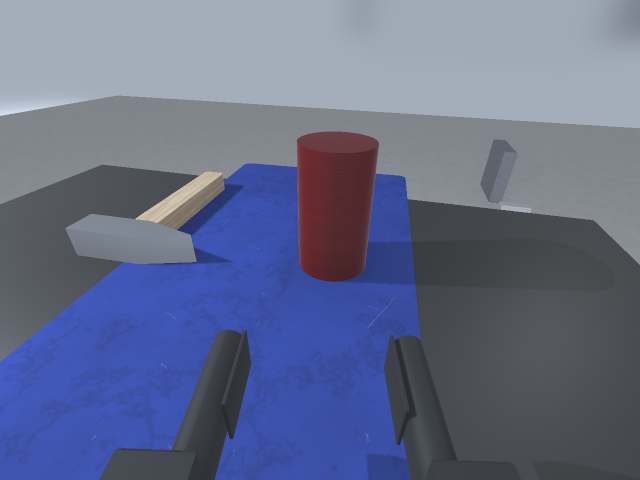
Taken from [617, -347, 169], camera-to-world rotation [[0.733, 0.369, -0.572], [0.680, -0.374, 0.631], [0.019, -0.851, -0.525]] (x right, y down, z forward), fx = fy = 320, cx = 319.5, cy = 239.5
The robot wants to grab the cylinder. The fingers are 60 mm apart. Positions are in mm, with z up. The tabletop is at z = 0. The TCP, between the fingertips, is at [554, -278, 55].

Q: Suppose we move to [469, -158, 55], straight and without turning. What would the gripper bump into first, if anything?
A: The cylinder

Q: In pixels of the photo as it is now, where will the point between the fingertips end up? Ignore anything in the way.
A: [341, 205]

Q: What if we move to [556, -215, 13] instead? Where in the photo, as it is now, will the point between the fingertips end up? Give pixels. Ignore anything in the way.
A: [386, 337]

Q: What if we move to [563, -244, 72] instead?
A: [381, 293]
